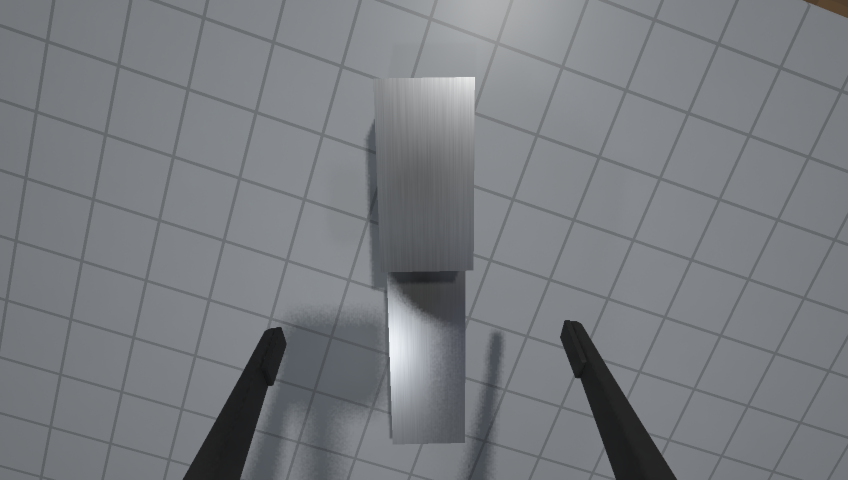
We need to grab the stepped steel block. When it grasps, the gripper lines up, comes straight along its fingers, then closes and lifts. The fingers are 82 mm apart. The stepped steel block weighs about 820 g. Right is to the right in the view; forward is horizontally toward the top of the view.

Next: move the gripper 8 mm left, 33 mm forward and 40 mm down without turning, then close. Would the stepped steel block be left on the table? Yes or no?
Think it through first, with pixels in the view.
Open fingertips: [291, 209] and [508, 204]
Their height above the table: 17 mm
Way in: clear.
The fingers overlap it by 24 mm from their tips.
Width at the pads: 31 mm
Once gripped, the pads press on it head-on.
Weight: about 820 g
Center of mass: [425, 236]
The pads can hold that.
Answer: No
